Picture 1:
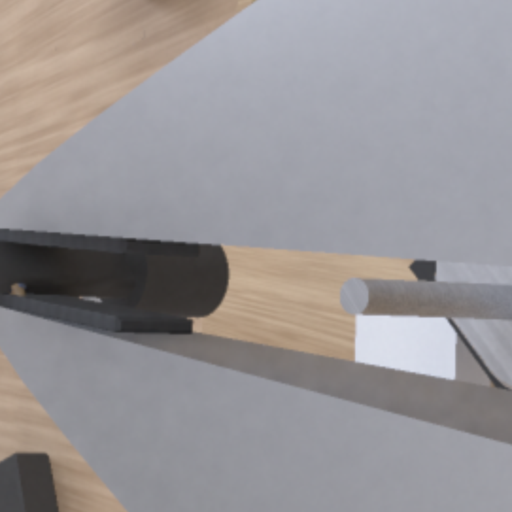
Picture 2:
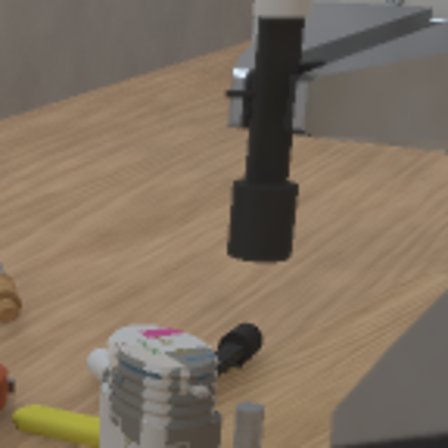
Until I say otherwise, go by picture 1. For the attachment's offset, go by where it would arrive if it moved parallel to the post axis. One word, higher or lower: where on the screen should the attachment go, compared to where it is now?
lower
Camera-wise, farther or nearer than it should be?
Nearer
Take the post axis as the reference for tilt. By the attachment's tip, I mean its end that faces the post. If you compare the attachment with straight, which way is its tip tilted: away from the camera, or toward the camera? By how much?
Away from the camera, 2.8 degrees
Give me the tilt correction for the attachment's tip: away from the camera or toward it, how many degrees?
Toward the camera, 2.8°
